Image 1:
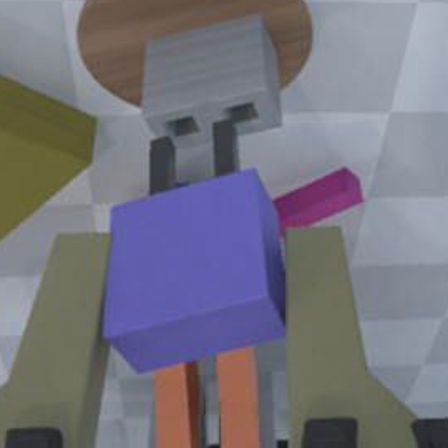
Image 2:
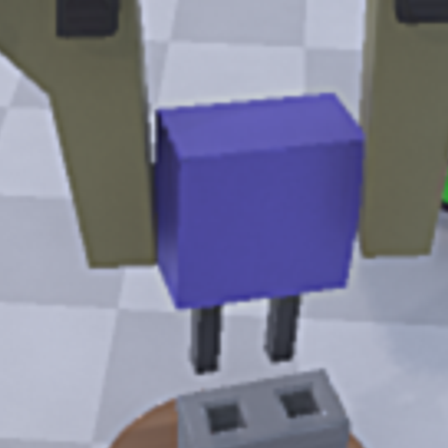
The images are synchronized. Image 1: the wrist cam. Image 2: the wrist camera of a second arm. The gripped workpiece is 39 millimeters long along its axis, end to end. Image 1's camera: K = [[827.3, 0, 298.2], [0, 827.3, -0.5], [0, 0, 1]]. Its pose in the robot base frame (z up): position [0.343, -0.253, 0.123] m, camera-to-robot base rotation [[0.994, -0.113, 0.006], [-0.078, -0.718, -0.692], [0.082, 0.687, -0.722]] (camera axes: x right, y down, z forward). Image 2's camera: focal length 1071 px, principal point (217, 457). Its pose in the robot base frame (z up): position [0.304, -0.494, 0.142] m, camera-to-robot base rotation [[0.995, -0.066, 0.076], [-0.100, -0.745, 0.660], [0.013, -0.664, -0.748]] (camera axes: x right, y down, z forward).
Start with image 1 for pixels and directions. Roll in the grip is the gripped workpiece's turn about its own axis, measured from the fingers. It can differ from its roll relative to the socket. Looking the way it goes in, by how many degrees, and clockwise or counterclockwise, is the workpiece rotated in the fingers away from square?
It's rotated 15° counterclockwise away from square.

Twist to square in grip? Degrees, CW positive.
+15°

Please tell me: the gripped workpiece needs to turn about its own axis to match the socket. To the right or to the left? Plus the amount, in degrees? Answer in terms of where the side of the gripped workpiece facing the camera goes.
Right, 1°

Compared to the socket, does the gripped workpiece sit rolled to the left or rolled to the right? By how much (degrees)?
Left, 1°

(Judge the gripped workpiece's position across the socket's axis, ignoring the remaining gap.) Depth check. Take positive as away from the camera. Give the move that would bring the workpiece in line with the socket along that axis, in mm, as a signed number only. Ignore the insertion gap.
+4.0

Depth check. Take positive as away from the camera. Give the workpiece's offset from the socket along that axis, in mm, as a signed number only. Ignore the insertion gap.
-4.0

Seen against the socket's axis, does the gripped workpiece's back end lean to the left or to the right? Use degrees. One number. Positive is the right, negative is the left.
2

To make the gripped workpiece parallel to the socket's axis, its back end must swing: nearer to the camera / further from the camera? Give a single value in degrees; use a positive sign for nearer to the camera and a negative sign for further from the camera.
-3

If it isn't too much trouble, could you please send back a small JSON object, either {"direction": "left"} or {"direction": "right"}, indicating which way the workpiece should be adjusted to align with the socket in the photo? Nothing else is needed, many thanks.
{"direction": "right"}

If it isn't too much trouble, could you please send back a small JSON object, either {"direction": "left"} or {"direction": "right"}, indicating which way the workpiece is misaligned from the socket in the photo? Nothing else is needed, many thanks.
{"direction": "left"}
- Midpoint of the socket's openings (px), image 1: (213, 122)
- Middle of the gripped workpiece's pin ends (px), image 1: (193, 135)
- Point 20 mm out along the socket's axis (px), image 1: (214, 212)
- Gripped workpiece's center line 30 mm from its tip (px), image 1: (198, 281)
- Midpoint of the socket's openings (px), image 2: (263, 407)
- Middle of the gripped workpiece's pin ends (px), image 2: (241, 360)
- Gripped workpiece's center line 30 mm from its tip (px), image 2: (256, 186)
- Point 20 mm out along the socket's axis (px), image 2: (269, 308)
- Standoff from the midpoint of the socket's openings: 6.0 mm
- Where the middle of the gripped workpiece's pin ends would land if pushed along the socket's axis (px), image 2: (240, 388)
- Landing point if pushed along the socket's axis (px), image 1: (193, 109)

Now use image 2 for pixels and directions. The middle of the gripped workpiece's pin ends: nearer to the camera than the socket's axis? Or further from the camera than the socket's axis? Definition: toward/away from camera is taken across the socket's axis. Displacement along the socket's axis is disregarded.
Further

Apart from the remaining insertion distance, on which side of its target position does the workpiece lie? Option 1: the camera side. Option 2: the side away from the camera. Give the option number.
2
